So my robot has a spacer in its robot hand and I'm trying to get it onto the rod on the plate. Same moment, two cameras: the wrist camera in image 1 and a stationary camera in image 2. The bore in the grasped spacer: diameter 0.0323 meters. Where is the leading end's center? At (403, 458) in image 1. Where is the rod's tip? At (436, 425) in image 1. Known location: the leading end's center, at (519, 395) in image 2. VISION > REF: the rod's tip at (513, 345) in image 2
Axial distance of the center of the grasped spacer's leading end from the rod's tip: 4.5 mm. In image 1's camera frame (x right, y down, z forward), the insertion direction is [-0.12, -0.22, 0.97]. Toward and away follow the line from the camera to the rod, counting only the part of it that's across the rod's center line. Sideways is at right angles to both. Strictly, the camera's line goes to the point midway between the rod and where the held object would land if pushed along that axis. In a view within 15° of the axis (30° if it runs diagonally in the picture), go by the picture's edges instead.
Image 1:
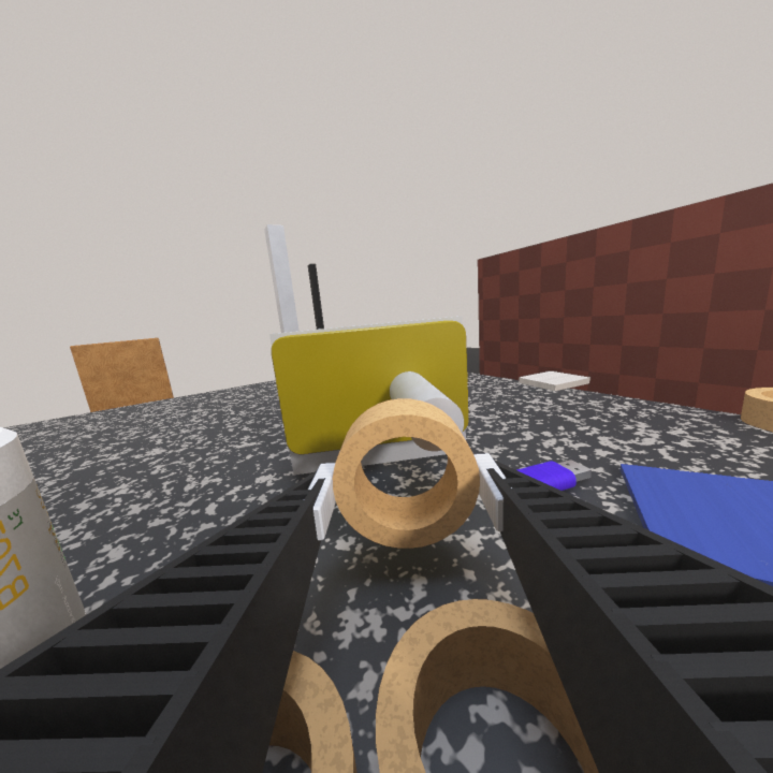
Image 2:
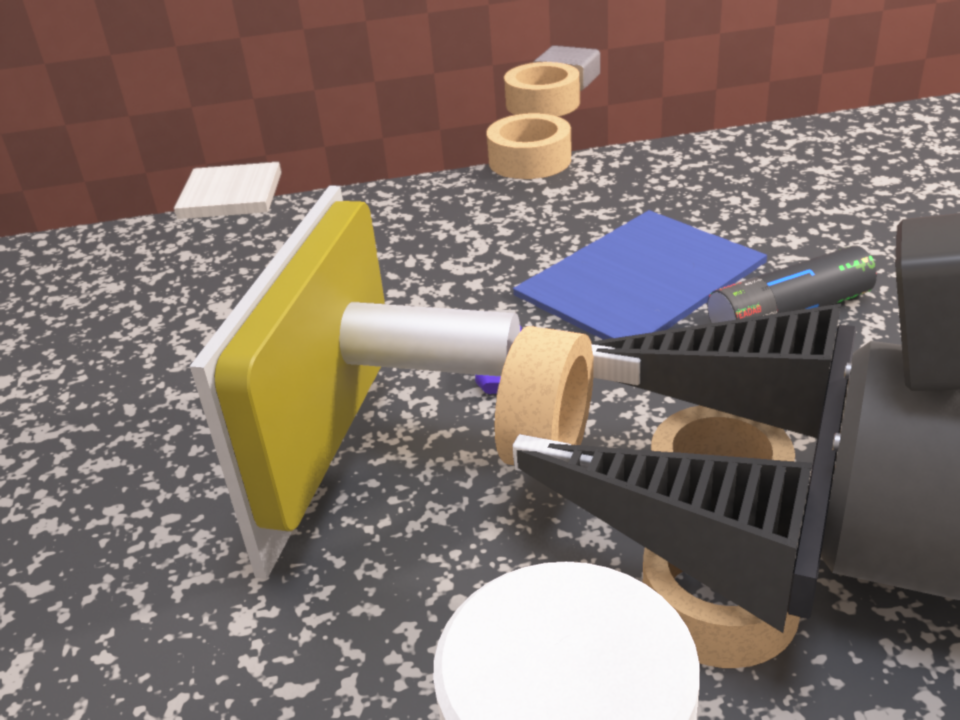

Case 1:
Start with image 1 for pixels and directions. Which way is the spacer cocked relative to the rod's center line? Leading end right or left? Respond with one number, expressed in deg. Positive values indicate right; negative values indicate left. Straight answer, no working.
+7

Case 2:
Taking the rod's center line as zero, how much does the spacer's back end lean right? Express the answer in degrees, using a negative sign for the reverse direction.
-7

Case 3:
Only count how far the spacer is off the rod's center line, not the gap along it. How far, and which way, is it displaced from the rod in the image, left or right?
16.9 mm left

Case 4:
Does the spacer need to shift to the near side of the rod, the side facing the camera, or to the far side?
near
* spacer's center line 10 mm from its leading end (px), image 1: (404, 471)
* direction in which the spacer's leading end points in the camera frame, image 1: [0.02, -0.22, 0.97]
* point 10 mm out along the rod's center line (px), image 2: (542, 347)
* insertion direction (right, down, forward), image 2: [-0.97, -0.08, 0.23]
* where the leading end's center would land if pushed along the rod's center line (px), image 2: (506, 393)
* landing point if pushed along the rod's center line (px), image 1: (401, 453)
